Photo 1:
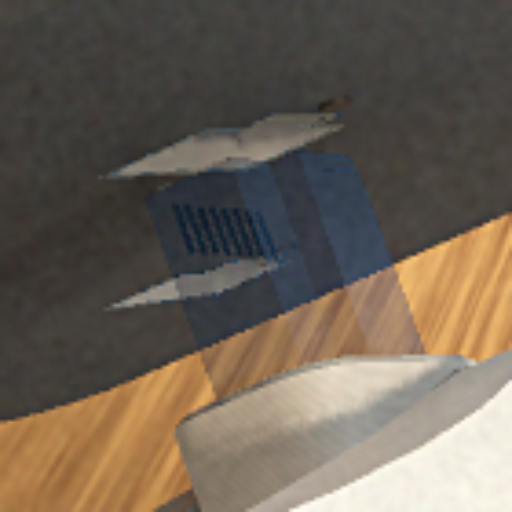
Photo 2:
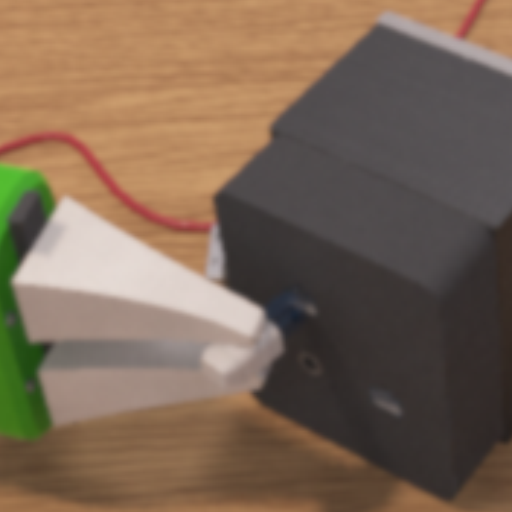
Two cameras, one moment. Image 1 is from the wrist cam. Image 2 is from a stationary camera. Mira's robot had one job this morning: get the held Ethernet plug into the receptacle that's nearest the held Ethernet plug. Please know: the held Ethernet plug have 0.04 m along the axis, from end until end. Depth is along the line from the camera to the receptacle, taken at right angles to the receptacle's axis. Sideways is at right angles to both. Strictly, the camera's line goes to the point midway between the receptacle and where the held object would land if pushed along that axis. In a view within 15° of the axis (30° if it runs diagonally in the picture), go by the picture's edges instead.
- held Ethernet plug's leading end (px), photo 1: (255, 182)
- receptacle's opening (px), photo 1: (227, 150)
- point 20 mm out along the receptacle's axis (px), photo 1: (354, 422)
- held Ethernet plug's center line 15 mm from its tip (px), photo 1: (330, 388)
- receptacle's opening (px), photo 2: (300, 301)
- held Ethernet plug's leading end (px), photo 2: (296, 304)
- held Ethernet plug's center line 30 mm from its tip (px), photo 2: (234, 356)
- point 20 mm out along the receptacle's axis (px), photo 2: (265, 338)
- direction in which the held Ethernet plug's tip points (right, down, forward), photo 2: [0.65, -0.50, 0.57]
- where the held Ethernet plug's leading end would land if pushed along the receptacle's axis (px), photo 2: (300, 300)
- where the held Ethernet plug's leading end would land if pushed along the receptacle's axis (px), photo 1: (238, 145)

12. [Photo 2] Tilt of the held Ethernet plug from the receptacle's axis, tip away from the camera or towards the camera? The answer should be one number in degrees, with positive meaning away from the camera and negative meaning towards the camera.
-4

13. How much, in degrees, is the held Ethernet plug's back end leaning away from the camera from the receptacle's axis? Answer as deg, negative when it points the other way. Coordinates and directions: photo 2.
4

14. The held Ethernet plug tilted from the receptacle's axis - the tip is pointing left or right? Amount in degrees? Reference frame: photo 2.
right, 6°

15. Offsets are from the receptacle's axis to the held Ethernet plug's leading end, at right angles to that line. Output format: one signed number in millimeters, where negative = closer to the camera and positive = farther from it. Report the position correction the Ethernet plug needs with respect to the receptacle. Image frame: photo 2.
0.7

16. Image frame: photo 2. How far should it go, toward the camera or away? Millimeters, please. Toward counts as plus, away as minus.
-0.7 mm

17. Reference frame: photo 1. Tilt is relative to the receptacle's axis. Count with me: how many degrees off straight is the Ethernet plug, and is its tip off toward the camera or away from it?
6 degrees, away from the camera.

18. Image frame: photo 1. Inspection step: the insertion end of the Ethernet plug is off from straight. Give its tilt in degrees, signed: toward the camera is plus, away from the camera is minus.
-6°
